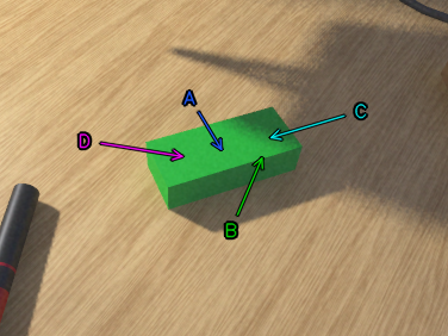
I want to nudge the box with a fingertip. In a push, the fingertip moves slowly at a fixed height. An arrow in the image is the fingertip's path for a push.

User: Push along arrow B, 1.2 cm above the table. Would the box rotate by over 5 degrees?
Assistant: Yes
